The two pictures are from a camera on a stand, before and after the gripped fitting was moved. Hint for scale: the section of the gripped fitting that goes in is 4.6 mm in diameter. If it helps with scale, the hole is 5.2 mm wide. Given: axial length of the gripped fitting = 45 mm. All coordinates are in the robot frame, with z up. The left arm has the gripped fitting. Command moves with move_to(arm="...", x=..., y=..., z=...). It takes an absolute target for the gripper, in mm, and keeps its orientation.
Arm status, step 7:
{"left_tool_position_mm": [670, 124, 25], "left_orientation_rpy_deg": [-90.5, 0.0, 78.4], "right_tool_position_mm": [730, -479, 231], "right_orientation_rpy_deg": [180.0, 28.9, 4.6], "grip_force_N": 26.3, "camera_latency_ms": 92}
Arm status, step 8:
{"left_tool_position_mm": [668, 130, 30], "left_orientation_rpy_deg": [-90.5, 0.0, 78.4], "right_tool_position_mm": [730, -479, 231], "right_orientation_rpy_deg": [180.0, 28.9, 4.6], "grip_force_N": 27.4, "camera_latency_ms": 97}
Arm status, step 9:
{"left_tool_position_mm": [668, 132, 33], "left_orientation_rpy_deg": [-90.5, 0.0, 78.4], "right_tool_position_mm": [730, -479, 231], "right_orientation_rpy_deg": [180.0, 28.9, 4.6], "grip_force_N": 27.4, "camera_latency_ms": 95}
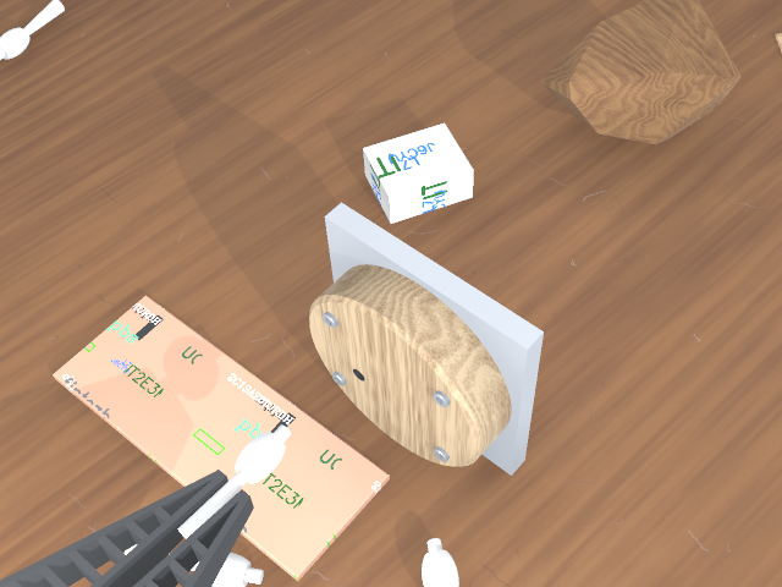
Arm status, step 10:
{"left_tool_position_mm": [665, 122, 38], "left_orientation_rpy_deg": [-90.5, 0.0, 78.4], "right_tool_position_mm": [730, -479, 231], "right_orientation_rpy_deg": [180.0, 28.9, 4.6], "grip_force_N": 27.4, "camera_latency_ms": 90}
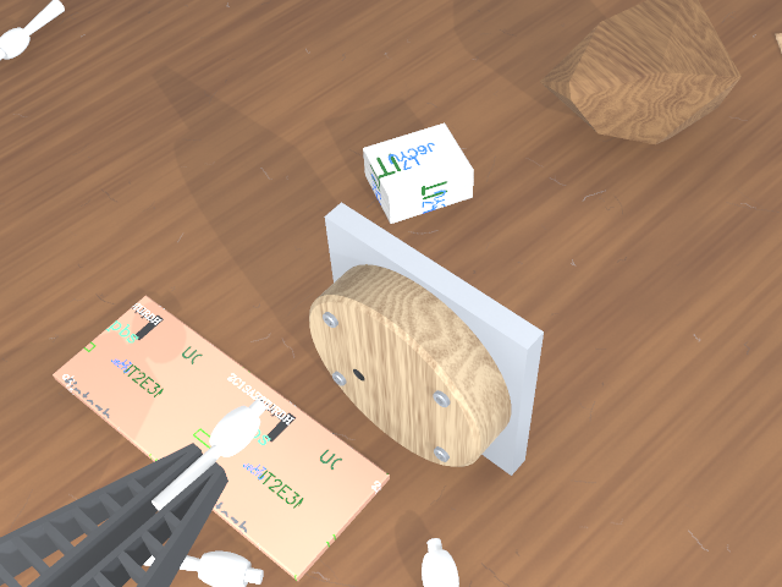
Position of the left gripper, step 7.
[670, 124, 25]
